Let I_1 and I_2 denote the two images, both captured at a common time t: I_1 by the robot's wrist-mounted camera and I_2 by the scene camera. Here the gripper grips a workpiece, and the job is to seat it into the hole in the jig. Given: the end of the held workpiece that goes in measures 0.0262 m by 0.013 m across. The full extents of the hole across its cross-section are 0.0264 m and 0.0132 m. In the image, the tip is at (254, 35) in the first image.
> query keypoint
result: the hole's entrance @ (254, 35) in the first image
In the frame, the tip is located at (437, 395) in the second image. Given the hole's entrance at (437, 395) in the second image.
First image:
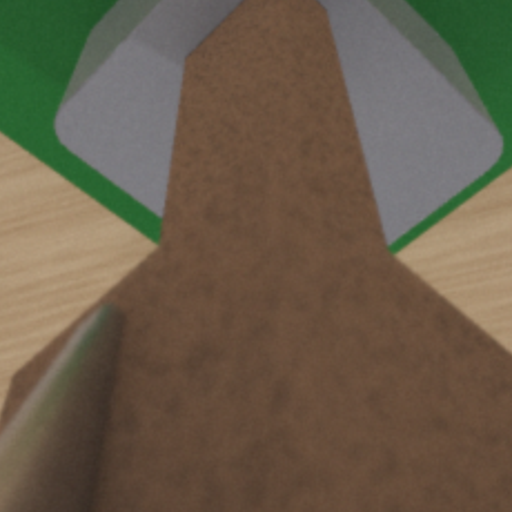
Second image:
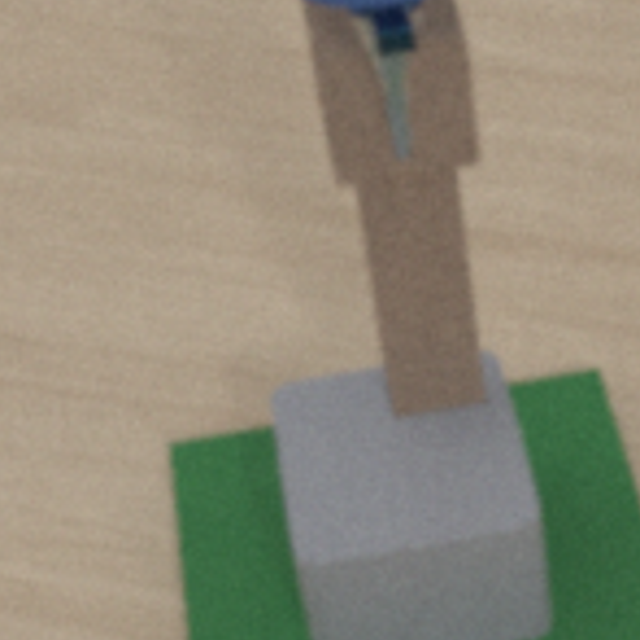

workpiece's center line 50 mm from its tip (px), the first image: (260, 174)
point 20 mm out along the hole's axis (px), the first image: (256, 80)
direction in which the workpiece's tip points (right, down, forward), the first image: [-0.01, -0.52, 0.85]
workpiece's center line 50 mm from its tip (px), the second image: (416, 250)
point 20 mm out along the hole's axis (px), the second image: (429, 339)
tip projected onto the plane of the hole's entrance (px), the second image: (437, 395)
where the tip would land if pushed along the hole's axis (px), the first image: (254, 35)

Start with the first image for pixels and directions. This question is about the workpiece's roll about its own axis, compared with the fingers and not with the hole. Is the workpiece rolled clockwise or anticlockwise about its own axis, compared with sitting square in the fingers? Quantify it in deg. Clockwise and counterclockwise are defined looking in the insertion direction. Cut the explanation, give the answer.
0 deg

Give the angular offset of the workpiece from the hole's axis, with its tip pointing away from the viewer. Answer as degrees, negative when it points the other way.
0
